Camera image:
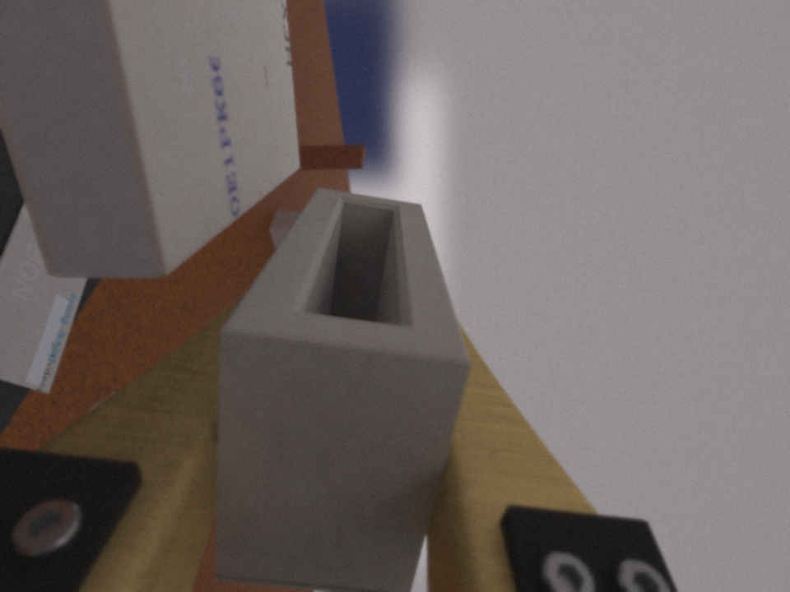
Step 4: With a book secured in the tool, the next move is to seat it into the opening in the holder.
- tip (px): (223, 201)
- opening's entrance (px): (363, 239)
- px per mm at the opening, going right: 4.9
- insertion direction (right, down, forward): [-0.16, 0.91, 0.39]
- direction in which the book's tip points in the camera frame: [0.01, 0.92, 0.40]
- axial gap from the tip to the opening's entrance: 7.2 mm
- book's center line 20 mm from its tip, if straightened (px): (226, 70)
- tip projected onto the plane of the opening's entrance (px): (223, 242)

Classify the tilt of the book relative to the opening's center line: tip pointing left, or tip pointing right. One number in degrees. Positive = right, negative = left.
+10

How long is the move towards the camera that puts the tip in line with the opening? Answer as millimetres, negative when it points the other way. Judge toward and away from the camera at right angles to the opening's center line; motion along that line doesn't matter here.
-10.8

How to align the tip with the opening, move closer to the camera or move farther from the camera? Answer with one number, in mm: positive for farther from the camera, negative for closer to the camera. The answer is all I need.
+10.8

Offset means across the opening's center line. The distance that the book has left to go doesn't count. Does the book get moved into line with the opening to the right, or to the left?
right

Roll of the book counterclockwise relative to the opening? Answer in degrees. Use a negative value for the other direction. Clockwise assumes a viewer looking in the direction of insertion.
-2
